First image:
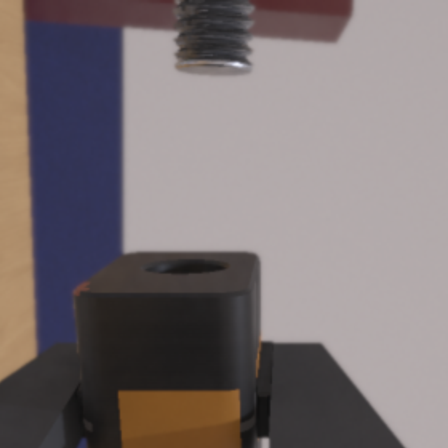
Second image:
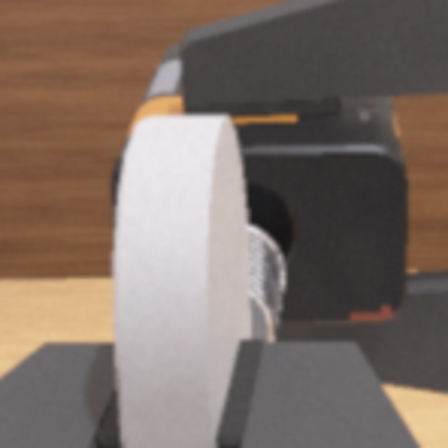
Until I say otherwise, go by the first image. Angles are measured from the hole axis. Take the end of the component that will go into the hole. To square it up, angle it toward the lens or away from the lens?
Away from the lens
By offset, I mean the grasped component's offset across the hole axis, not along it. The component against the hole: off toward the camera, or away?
toward the camera
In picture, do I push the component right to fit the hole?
No
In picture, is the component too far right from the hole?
Yes
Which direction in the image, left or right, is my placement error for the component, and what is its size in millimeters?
Right, 4 mm
